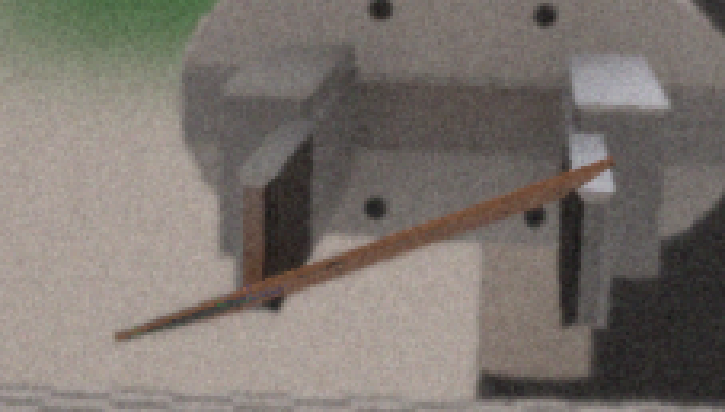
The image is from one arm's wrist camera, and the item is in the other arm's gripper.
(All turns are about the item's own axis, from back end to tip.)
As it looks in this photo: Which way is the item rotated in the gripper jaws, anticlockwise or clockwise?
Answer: anticlockwise

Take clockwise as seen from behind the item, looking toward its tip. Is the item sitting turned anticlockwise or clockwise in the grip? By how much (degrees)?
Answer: clockwise, 22 deg

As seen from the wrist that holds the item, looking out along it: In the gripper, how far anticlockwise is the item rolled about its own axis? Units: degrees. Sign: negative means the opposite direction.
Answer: -22

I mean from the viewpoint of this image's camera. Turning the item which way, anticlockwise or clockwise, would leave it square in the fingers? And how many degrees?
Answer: clockwise, 22 deg
